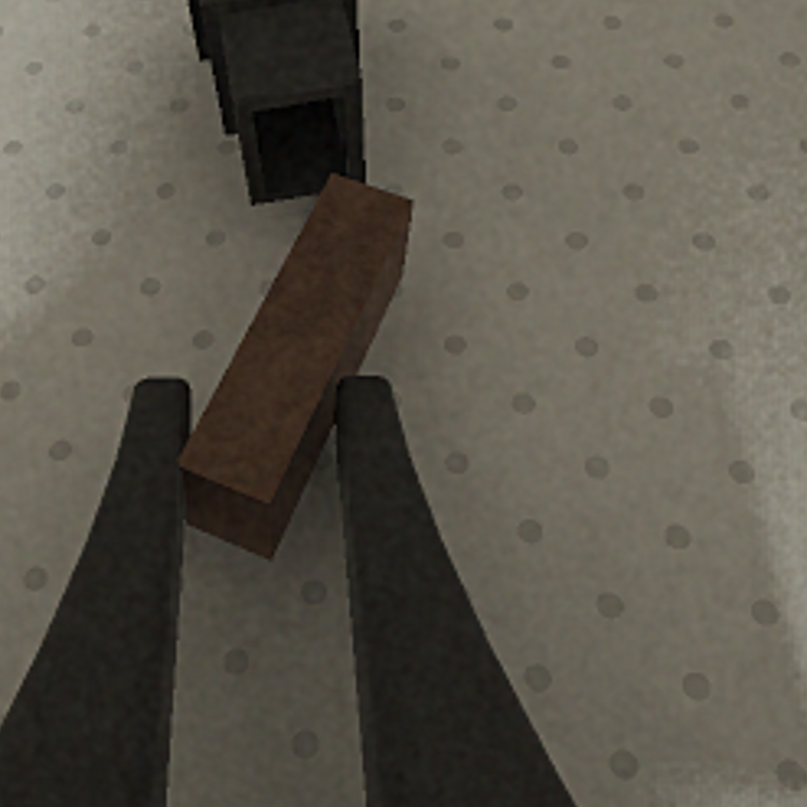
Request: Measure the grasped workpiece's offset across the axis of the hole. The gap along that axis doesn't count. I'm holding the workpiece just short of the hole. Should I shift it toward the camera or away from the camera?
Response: I should shift it toward the camera.
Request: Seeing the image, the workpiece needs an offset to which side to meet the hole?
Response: The left
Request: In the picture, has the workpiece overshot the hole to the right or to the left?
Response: It has overshot to the right.
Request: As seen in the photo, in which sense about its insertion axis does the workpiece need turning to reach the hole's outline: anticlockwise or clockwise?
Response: anticlockwise
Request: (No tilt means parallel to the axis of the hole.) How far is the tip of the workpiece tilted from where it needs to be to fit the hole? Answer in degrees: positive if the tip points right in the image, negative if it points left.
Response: +31°
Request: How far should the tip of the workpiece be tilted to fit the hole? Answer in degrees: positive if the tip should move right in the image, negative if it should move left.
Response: -31°
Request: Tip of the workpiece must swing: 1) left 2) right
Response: 1
